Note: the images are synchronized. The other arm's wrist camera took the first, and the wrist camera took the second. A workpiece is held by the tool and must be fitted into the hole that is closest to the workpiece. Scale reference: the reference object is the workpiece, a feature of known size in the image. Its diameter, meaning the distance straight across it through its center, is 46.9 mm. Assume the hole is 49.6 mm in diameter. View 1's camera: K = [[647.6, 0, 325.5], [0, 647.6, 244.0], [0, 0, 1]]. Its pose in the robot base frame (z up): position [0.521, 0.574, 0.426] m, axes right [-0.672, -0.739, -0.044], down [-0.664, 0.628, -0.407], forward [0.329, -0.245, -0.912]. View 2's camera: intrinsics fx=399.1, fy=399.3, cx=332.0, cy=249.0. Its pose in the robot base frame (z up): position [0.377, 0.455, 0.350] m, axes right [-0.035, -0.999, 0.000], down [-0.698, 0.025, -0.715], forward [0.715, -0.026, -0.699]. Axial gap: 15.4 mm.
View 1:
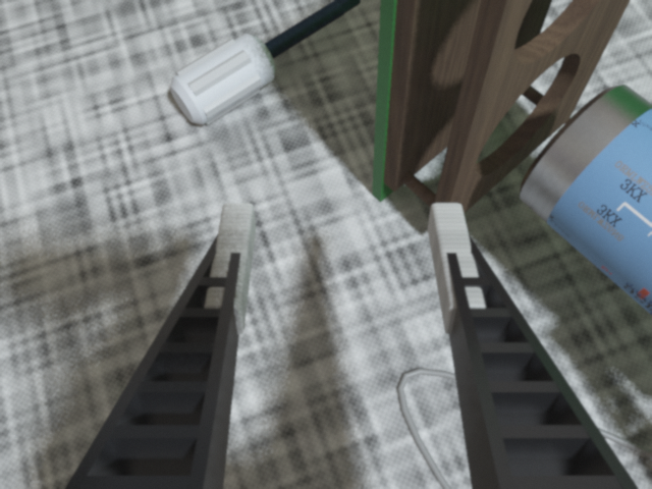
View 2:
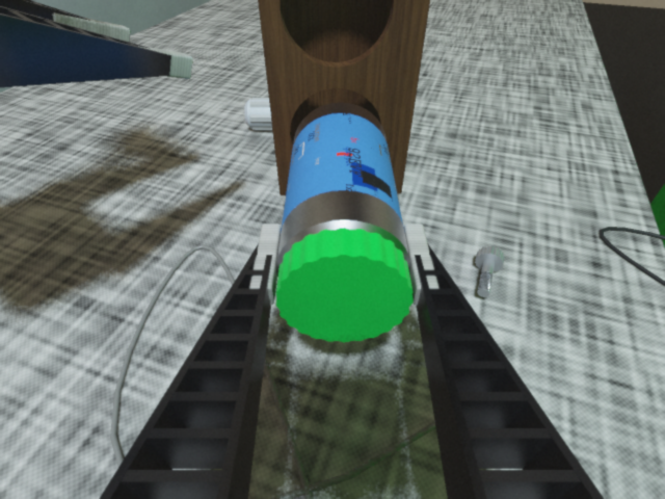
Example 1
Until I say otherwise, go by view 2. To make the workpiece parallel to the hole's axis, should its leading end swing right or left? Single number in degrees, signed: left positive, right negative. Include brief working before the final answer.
Leading end at x=339, y=145
50 mm back along its center line: x=341, y=205
If it were straight, that would be at x=345, y=206
The difference has a component of 4.1 px left
At about 2.38 px/mm, that's 4.1 / 2.38 = 1.7 mm
Its tail end leans asin(1.7 / 50) = 2° that way, so its leading end points right
So: +2
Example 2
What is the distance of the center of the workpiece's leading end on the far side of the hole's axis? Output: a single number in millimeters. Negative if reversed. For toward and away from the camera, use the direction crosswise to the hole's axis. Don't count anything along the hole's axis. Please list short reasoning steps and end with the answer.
View 2: leading end at x=339, y=145, hole at x=336, y=133
View 1: leading end at x=568, y=141, hole at x=526, y=118
Let g be the gap along the axis, d the offset away from view 2's camera, and s the offset to the right in view 2
s ≈ 1.5 mm
In view 2 it looks 5.9 mm out along the axis: 0.47 g + 0.88 d - 0.01 s = 5.9
In view 1 it looks 14.9 mm out along the axis: 0.97 g + 0.2 d + 0.12 s = 14.9
Solving: g = 15.5 mm, d = -1.6 mm
So: -1.6
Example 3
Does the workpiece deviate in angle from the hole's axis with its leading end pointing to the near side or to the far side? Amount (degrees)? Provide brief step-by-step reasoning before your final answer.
If it were straight, the workpiece would be seen about 30° from end-on
It's seen about 29° from end-on
Its tail end leans 30 - 29 = 1° to the near side, so its leading end points to the far side
So: far side, 1°
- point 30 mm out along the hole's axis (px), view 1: x=600, y=175
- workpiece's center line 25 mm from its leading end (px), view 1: x=630, y=192
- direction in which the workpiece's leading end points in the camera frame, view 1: [-0.64, -0.68, 0.35]
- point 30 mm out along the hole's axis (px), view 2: x=338, y=164
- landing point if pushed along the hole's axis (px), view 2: x=338, y=130
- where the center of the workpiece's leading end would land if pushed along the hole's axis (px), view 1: x=530, y=113
